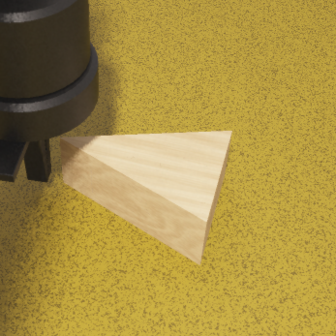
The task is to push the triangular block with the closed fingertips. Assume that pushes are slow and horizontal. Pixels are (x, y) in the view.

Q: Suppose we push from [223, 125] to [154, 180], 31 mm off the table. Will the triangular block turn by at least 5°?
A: Yes.
